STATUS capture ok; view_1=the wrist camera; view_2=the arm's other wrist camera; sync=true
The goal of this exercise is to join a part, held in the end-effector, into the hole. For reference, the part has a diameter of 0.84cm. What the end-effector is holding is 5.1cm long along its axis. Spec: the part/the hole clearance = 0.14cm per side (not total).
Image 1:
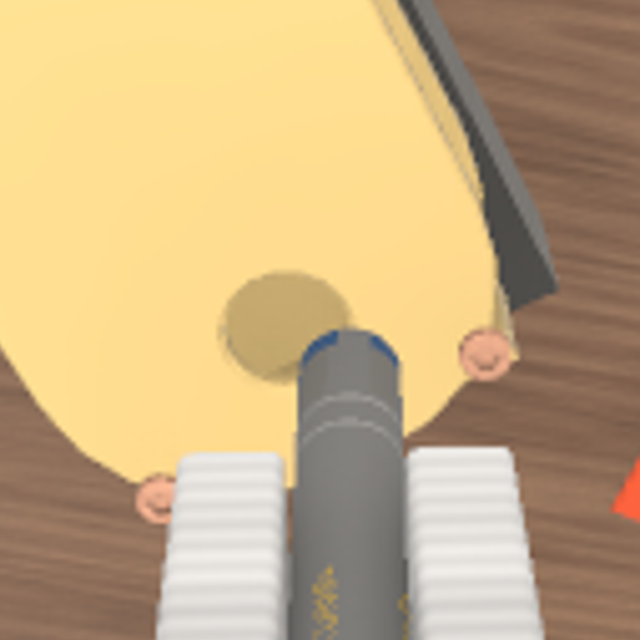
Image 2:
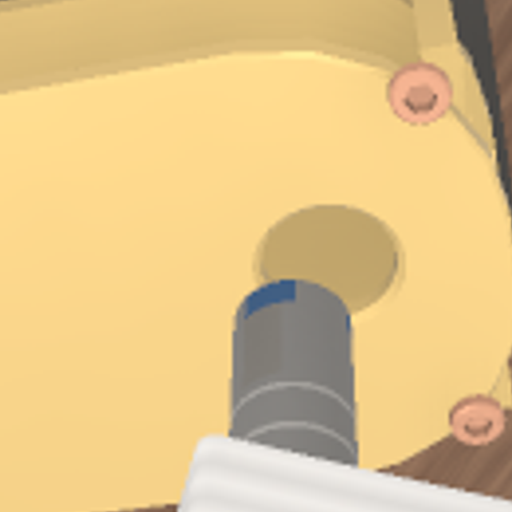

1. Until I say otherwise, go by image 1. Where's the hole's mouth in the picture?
(287, 334)

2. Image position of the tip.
(349, 373)

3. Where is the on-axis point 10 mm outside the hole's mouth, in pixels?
(286, 389)

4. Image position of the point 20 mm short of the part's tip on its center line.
(349, 507)

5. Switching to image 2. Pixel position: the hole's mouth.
(329, 268)

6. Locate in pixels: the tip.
(292, 326)

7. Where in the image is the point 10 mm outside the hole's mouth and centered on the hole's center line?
(332, 345)

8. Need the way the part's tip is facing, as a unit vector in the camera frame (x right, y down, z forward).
[-0.07, -0.53, 0.84]

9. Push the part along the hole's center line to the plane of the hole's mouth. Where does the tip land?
(291, 203)

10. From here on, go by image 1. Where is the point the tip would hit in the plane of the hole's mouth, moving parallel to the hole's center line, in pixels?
(345, 286)

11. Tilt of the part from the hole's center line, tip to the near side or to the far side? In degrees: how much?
0.1° to the near side

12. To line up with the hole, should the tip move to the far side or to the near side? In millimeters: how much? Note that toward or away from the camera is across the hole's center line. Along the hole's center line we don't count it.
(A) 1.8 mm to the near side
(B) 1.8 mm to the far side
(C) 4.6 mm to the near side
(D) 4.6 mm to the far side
D

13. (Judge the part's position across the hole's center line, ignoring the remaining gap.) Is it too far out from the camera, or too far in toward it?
Too far in toward the camera, 4.6 mm.

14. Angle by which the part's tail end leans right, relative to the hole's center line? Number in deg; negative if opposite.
-1.5

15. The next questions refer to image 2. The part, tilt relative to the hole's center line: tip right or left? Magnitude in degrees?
0.3° right
